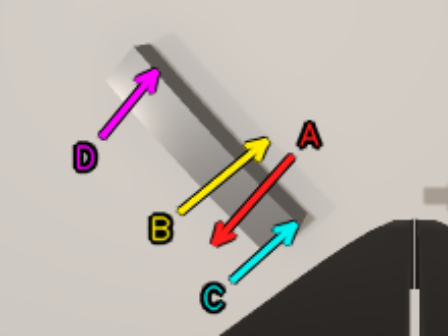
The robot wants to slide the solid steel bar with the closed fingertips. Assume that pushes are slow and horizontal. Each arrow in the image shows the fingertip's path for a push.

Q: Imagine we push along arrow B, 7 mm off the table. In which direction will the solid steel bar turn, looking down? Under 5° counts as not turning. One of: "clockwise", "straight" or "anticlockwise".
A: anticlockwise
